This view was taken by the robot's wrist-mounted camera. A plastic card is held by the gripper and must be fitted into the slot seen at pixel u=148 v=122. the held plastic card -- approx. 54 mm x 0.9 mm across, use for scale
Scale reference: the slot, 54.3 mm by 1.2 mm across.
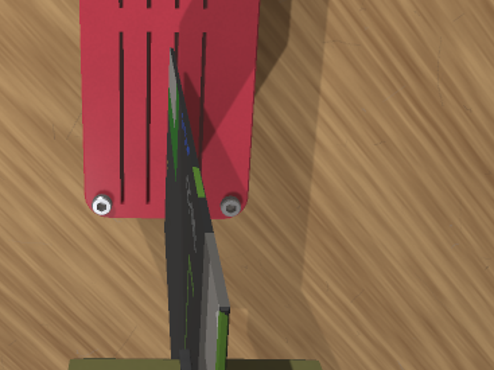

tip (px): (168, 141)
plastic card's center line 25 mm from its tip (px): (173, 191)
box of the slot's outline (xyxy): [145, 35, 151, 201]
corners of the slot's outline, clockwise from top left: (146, 35), (151, 35), (149, 201), (145, 201)
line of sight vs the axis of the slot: 25 deg
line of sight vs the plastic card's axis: 26 deg
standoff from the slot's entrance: 6.2 mm
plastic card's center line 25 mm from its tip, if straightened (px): (170, 194)
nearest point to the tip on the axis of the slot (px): (147, 131)
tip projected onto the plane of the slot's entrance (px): (168, 131)
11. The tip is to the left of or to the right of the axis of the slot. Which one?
right
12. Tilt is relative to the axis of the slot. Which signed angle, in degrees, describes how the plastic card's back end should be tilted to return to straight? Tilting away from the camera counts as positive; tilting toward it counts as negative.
+2°
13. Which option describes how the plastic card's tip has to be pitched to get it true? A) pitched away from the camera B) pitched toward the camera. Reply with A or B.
B
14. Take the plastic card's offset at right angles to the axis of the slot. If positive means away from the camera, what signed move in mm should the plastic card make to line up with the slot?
-2.8 mm
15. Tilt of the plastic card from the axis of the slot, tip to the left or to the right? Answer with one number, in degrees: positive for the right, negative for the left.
-1
